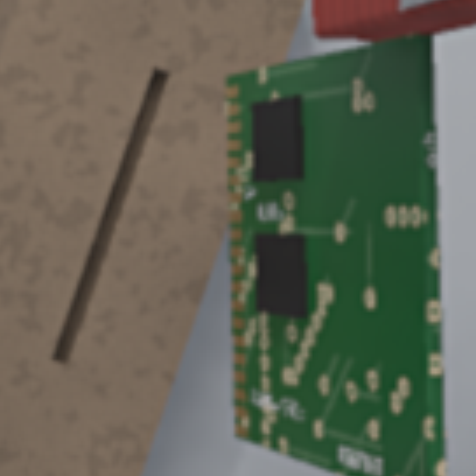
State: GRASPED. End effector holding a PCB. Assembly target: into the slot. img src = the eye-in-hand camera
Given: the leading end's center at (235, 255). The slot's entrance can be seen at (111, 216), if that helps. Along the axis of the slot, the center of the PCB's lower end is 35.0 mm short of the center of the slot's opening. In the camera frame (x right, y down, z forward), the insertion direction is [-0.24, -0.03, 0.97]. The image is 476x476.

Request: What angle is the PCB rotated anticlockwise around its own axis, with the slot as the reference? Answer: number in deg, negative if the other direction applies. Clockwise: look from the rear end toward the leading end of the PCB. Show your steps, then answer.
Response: Across its leading end, its midline runs from (231, 77) to (240, 434)
Matched to the slot, that would run from (288, 88) to (181, 427)
So it's rolled about 20° anticlockwise
Answer: +20
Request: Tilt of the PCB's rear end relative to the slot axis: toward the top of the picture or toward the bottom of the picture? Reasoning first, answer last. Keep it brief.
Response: Leading end at (235, 255)
30 mm back along its center line: (351, 263)
If it were straight, that would be at (343, 285)
The difference has a component of 23.4 px toward the top of the picture
At about 10.45 px/mm, that's 23.4 / 10.45 = 2.2 mm
Its rear end leans asin(2.2 / 30) = 4° that way, so its leading end points toward the bottom of the picture
Answer: up
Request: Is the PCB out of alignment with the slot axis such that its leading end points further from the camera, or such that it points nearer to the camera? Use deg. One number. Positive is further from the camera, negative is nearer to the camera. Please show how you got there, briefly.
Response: Leading end at (235, 255)
30 mm back along its center line: (351, 263)
If it were straight, that would be at (343, 285)
The difference has a component of 3.1 px further from the camera
At about 9.68 px/mm, that's 3.1 / 9.68 = 0.3 mm
Its rear end leans asin(0.3 / 30) = 1° that way, so its leading end points nearer to the camera
Answer: -1
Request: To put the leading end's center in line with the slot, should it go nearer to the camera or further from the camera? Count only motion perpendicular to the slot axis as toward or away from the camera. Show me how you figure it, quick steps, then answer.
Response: Leading end at (235, 255), slot at (111, 216)
Gap along the axis ≈ 35.0 mm
Pushed straight in, it lands at (147, 230)
Its miss has a component of 38.4 px further from the camera
Scale that way ≈ 7.11 px/mm
Offset = 38.4 / 7.11 = 5.4 mm
Answer: nearer
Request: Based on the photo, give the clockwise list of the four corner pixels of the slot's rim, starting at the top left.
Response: (154, 67), (170, 73), (67, 366), (51, 360)
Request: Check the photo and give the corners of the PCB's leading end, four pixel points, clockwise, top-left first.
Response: (225, 77), (238, 77), (246, 434), (233, 435)
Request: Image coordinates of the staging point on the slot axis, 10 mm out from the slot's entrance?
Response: (132, 221)
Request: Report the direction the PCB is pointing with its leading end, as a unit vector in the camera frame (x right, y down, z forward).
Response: [-0.27, 0.04, 0.96]
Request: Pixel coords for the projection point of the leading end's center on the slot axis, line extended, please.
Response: (193, 238)
